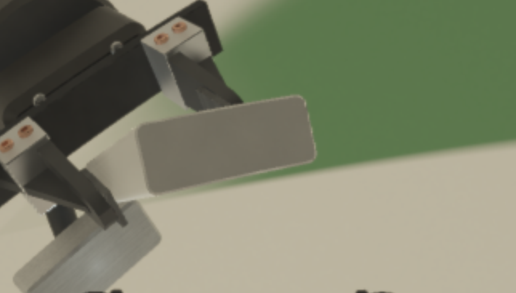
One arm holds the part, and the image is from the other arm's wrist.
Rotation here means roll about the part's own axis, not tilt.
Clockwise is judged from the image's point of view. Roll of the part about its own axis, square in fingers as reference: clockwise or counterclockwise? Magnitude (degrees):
Clockwise, 23.0°
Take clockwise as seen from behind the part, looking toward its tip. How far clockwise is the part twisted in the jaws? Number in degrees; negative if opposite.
-23.0
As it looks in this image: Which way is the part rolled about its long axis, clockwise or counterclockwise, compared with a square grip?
Clockwise
